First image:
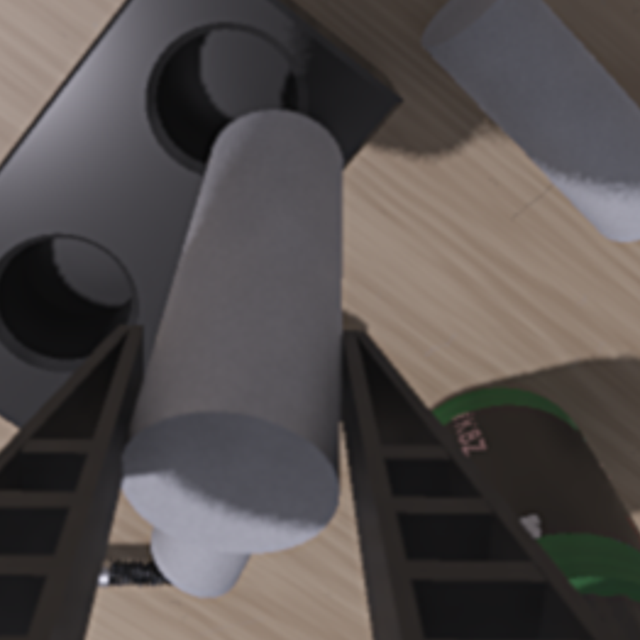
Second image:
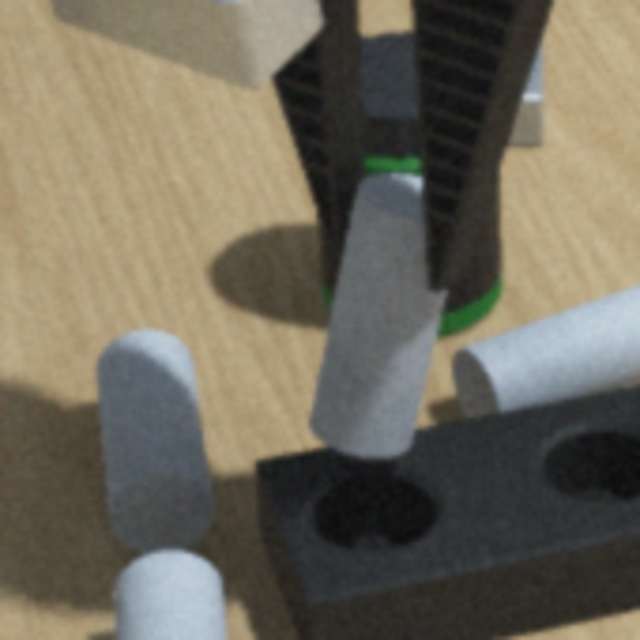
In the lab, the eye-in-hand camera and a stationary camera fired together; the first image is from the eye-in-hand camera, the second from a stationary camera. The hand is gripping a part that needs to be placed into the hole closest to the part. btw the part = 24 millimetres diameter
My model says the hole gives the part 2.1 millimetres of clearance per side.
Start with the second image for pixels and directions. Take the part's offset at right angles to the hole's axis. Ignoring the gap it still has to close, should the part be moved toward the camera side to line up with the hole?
Yes
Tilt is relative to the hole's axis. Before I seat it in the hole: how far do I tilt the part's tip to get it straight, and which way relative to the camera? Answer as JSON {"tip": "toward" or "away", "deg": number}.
{"tip": "away", "deg": 8}
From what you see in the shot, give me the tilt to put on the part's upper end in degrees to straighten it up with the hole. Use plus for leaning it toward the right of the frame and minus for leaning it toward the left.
-14°
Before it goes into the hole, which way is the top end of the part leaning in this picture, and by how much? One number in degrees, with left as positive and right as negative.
-14°
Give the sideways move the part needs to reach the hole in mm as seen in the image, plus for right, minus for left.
+2.1 mm
